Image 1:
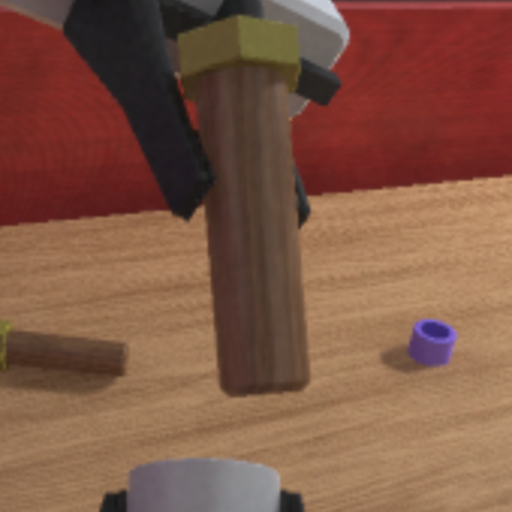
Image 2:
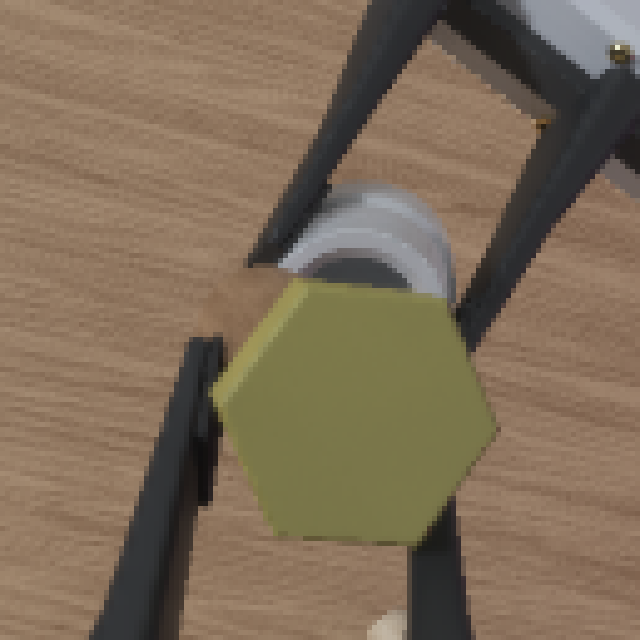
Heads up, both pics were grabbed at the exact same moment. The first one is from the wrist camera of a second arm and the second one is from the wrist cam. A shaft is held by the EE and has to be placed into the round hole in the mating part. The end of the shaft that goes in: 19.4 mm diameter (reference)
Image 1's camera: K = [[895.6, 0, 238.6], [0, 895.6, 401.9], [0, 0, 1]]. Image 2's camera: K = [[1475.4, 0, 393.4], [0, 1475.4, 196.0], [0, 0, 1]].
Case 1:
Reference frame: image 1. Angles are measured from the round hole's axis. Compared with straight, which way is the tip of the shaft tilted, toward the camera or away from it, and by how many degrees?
Away from the camera, 15.3°
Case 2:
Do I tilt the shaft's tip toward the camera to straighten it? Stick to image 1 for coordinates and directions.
Yes.
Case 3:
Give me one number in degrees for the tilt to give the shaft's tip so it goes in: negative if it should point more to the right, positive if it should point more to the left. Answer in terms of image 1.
+5.0°
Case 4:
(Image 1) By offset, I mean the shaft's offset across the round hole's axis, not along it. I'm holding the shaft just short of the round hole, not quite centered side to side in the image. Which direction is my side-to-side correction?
Leftward.
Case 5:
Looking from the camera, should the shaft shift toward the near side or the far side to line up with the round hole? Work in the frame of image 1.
Near side
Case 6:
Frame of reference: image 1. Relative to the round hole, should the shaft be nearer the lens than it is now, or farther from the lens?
Nearer
